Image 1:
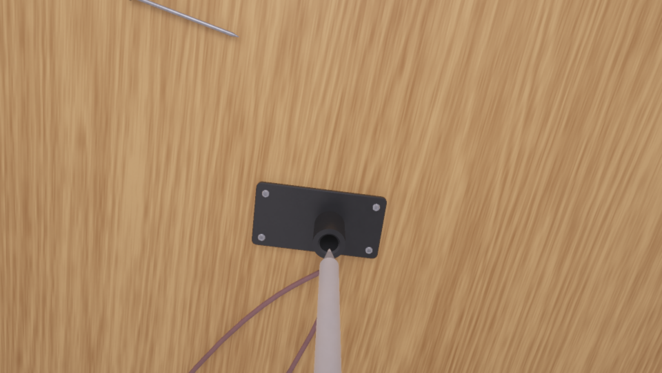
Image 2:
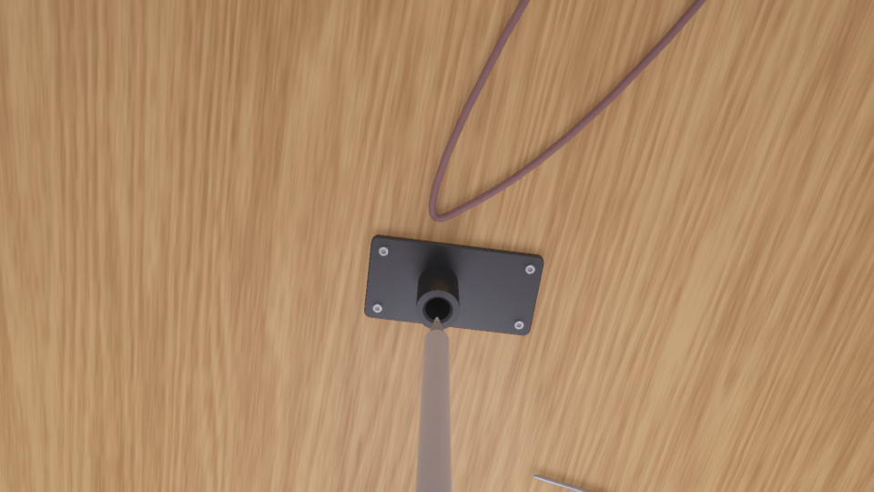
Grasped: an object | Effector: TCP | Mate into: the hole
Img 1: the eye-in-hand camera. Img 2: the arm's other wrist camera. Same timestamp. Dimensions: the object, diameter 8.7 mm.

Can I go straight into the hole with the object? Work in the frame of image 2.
Yes. It's lined up and straight, so guide it straight in.
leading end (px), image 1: (329, 249)
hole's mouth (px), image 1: (329, 244)
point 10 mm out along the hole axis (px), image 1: (328, 253)
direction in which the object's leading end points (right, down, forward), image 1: [0.00, -0.31, 0.95]
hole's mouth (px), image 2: (437, 310)
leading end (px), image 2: (437, 318)
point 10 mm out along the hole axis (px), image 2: (437, 322)
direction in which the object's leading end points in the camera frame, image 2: [0.00, -0.35, 0.93]
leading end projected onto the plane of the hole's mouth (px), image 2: (437, 310)
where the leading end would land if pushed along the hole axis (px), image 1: (329, 244)
